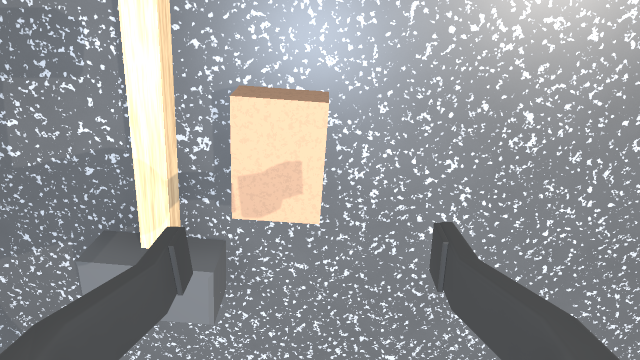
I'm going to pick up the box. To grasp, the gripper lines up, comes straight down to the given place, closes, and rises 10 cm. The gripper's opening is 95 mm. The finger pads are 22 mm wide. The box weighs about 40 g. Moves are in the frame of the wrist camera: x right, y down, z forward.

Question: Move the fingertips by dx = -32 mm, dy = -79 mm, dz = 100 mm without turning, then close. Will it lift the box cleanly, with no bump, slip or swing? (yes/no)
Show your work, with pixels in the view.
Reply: Open fingertips: (189, 99) and (338, 96)
Their height above the table: 17 mm
Way in: clear.
The fingers overlap it by 15 mm from their tips.
Width at the pads: 59 mm
Once gripped, the pads press on it head-on.
Weight: about 40 g
Center of mass: (279, 155), 38 mm horizontally from the middle of where it's gripped
The pads can hold that.
Answer: yes

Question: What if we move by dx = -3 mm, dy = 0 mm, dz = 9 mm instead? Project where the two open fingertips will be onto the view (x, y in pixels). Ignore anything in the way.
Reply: (189, 246) and (418, 243)

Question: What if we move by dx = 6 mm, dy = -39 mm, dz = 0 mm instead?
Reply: (203, 152) and (445, 147)

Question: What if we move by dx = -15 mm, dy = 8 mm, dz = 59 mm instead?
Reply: (195, 247) and (372, 244)

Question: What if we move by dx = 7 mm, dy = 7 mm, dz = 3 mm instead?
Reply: (209, 267) and (447, 263)

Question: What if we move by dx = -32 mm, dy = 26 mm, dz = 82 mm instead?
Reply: (178, 270) and (339, 268)

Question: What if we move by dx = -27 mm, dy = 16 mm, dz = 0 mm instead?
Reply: (119, 291) and (360, 288)

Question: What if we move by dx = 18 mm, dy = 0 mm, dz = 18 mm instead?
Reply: (244, 243) and (462, 240)

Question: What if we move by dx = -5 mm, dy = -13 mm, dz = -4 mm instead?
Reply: (172, 219) and (419, 215)
